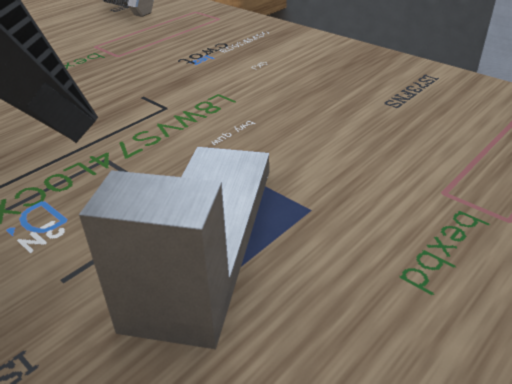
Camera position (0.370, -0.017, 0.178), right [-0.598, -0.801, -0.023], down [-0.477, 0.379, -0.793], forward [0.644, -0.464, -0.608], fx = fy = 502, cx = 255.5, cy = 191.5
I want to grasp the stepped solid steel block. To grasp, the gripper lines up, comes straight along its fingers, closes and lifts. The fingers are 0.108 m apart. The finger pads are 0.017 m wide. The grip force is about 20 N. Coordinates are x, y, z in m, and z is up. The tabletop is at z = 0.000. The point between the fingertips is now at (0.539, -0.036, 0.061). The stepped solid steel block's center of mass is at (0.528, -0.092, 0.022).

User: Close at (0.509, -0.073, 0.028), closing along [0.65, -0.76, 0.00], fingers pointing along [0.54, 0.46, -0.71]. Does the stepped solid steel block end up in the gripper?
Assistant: Yes.
